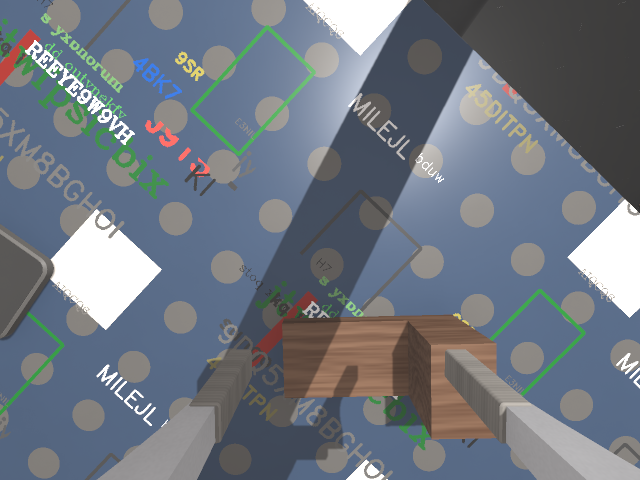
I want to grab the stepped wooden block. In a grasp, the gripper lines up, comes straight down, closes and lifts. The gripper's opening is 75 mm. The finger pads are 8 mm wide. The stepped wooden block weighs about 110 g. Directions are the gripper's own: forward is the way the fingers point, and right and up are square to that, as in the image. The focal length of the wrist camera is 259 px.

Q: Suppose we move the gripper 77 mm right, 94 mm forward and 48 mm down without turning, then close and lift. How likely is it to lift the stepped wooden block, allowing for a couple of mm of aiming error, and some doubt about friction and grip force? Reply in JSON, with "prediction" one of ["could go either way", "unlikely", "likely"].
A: {"prediction": "likely"}
